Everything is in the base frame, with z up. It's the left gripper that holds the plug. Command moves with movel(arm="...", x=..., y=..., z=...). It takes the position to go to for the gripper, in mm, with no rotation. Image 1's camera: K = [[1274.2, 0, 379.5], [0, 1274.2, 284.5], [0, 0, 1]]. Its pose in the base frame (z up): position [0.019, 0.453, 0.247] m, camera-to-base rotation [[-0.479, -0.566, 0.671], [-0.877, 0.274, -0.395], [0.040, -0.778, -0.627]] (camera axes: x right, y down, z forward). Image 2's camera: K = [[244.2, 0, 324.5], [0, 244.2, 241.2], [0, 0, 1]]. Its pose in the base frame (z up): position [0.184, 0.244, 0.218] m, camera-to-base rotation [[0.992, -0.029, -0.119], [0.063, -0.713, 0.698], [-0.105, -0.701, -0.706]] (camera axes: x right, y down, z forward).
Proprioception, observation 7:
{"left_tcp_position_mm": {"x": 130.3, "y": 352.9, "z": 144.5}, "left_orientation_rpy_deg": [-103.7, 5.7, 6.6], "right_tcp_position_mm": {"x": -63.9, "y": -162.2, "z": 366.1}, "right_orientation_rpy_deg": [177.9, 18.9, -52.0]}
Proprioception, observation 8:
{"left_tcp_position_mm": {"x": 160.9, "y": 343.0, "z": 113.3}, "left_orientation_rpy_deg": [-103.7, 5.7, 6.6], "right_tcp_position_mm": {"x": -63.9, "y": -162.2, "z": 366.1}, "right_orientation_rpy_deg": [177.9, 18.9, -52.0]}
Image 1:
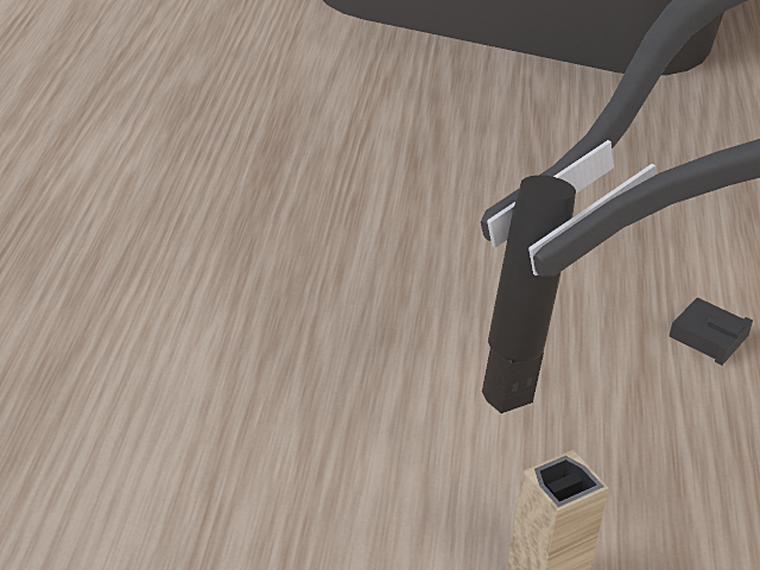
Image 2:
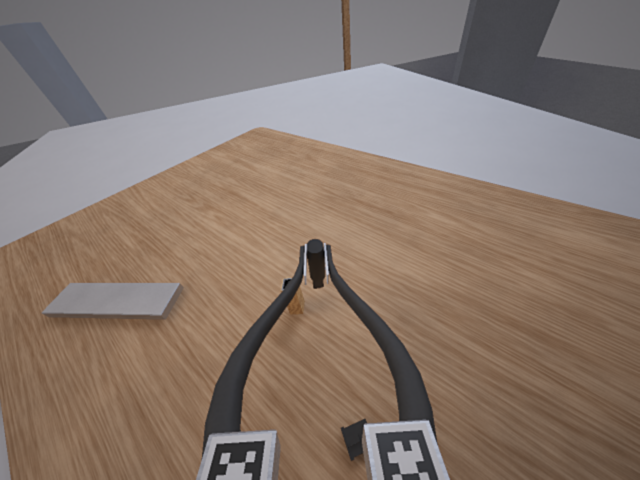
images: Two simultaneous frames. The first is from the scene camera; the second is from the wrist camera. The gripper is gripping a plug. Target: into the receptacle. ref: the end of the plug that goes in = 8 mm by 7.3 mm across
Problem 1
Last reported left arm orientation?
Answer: [-103.7, 5.7, 6.6]
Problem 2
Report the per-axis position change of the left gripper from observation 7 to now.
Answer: {"x": 30.6, "y": -9.9, "z": -31.2}
